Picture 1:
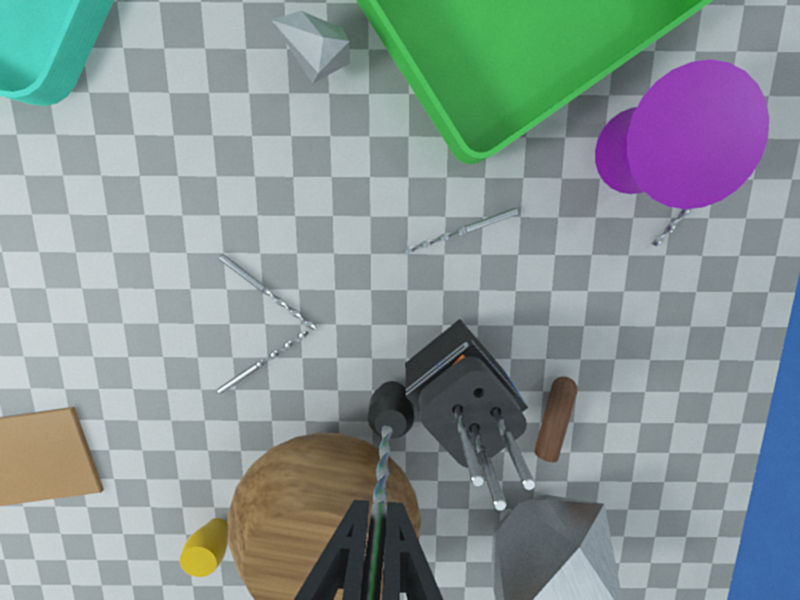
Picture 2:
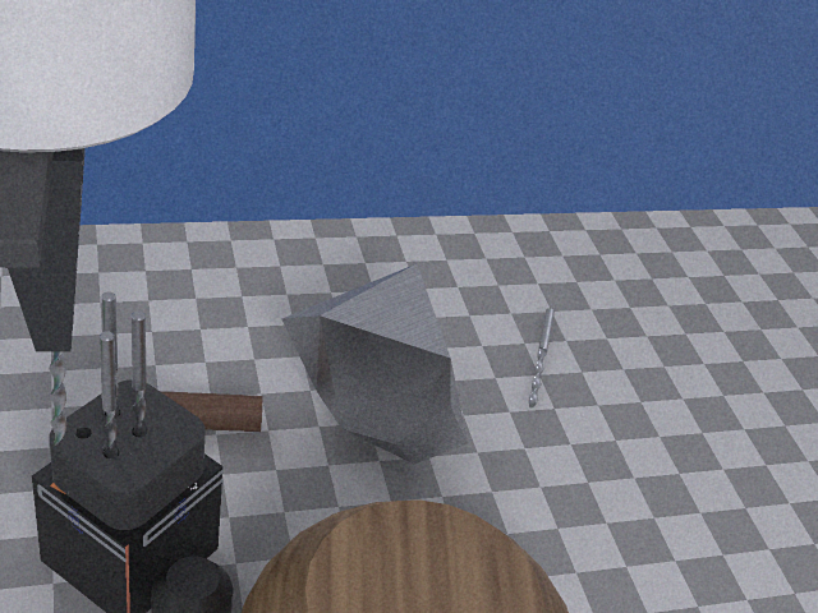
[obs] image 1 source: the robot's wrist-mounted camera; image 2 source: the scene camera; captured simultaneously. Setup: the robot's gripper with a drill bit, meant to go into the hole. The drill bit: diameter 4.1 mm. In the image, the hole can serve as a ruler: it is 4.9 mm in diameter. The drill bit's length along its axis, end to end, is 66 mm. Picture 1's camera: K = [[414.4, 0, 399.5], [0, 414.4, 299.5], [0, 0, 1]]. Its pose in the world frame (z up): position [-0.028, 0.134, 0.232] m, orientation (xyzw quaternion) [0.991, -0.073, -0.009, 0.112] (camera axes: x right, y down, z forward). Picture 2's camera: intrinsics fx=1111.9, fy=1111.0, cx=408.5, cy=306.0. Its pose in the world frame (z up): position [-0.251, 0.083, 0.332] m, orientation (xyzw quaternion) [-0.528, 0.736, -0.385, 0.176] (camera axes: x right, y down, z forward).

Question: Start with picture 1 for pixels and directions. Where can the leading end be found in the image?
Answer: [388, 428]
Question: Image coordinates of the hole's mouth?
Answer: [479, 393]
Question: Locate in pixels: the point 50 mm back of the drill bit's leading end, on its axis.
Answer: [374, 552]
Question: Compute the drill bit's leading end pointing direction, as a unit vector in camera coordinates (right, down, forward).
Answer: [0.03, -0.26, 0.96]
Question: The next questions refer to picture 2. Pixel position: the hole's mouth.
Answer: [83, 432]
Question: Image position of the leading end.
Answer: [58, 439]
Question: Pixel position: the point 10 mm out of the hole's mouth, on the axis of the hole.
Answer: [82, 410]
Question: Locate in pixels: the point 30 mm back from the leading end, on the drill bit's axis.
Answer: [57, 360]
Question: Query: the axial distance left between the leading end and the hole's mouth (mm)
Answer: 40.3 mm
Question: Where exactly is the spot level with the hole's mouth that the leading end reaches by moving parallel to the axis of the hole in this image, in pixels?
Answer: [66, 534]
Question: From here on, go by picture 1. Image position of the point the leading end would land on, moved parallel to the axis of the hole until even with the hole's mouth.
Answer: [390, 380]
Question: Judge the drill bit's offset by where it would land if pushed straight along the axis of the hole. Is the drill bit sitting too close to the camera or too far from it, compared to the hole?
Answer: Too close
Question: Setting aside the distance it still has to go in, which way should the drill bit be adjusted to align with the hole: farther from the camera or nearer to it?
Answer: Farther
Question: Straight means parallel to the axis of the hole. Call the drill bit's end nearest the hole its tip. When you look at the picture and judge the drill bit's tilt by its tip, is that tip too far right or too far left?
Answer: The tip is too far right.
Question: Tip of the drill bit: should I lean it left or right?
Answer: Left.
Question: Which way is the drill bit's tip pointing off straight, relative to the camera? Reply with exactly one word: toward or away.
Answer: toward
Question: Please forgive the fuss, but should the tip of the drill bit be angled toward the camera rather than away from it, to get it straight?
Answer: No
